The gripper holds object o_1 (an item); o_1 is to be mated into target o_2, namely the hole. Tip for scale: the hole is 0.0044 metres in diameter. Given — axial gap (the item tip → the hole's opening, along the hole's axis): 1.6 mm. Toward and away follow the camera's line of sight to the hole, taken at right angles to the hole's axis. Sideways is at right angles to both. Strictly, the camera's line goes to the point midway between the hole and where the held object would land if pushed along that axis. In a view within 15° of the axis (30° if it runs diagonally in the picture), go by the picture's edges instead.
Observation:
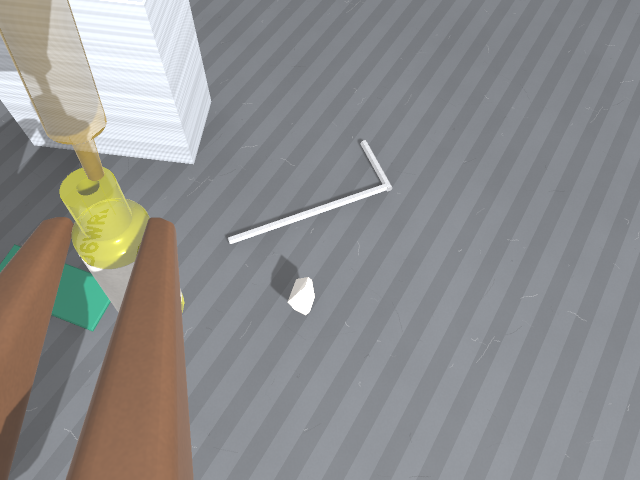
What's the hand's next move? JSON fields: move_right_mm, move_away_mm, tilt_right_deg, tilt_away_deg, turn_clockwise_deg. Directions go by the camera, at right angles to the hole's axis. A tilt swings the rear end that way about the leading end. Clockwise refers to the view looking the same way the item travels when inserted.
{"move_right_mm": -2.3, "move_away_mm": -0.4, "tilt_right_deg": -4, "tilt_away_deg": 1, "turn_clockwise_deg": 0}
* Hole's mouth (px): (88, 186)
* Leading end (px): (95, 174)
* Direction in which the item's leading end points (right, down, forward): [-0.08, 0.57, 0.81]
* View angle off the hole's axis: 44 deg
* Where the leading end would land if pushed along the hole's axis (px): (98, 180)
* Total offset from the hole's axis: 2 mm
